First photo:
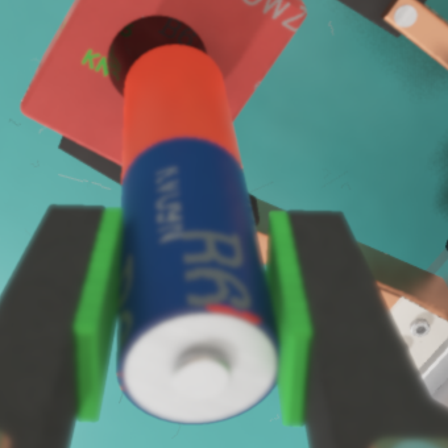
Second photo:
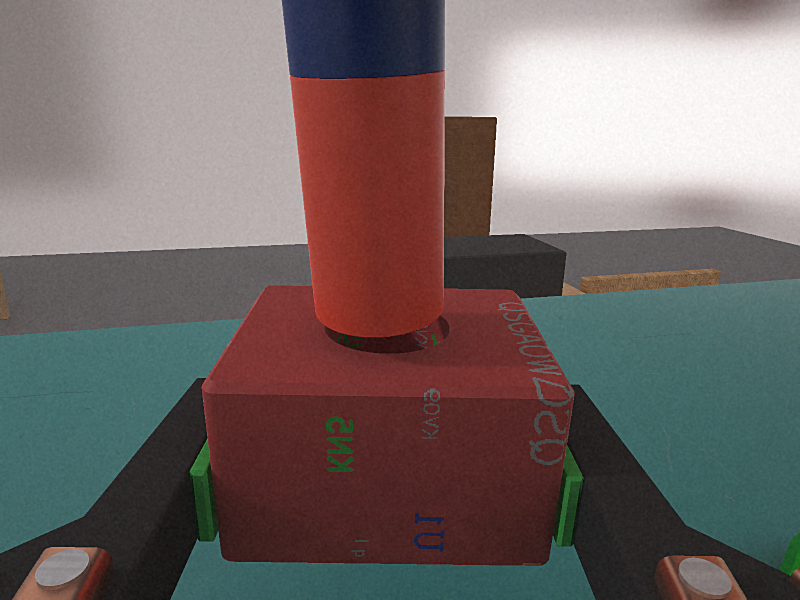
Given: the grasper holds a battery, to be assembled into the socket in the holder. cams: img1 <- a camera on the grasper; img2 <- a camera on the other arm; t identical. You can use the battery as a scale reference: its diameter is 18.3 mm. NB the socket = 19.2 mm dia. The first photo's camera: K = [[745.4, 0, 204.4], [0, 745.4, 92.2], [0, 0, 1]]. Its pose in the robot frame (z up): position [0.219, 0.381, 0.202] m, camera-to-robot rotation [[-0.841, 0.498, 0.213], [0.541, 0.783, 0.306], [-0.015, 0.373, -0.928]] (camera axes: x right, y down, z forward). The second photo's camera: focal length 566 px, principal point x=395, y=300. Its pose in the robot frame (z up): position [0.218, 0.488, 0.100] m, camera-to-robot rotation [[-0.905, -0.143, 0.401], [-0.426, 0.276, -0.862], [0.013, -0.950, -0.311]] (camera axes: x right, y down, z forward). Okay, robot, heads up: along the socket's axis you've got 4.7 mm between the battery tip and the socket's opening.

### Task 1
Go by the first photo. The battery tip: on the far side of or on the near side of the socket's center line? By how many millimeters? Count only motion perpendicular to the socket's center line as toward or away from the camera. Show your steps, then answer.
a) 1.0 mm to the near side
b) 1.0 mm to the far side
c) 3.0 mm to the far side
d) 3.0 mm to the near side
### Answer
The first photo: tip at x=174, y=88, socket at x=157, y=63
The second photo: tip at x=379, y=307, socket at x=387, y=325
Let g be the gap along the axis, d the offset away from the first photo's camera, and s the offset to the right in the first photo
s ≈ 3.3 mm
In the first photo it looks 4.4 mm out along the axis: 0.36 g + 0.93 d - 0.03 s = 4.4
In the second photo it looks 2.6 mm out along the axis: 0.92 g - 0.19 d - 0.35 s = 2.6
Solving: g = 4.7 mm, d = 3.0 mm
So: c
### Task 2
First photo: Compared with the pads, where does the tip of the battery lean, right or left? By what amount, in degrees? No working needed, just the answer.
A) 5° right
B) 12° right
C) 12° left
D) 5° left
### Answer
D
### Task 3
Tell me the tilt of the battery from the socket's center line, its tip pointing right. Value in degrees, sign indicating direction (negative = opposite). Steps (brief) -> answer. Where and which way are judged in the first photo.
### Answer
Tip at x=174, y=88
50 mm back along its center line: x=192, y=275
If it were straight, that would be at x=172, y=246
The difference has a component of 21.0 px right
At about 8.02 px/mm, that's 21.0 / 8.02 = 2.6 mm
Its back end leans asin(2.6 / 50) = 3° that way, so its tip points left
So: -3
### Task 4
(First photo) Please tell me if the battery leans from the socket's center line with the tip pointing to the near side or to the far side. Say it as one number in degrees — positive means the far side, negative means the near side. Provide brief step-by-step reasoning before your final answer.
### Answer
Tip at x=174, y=88
50 mm back along its center line: x=192, y=275
If it were straight, that would be at x=172, y=246
The difference has a component of 29.9 px to the far side
At about 6.67 px/mm, that's 29.9 / 6.67 = 4.5 mm
Its back end leans asin(4.5 / 50) = 5° that way, so its tip points to the near side
So: -5
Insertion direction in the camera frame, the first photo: [-0.03, -0.39, 0.92]
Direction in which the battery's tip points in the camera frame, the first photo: [-0.08, -0.47, 0.88]
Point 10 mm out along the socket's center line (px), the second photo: x=388, y=263
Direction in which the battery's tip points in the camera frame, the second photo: [0.03, 0.90, 0.44]
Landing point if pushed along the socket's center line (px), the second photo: x=379, y=337
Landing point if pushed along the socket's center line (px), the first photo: x=174, y=79
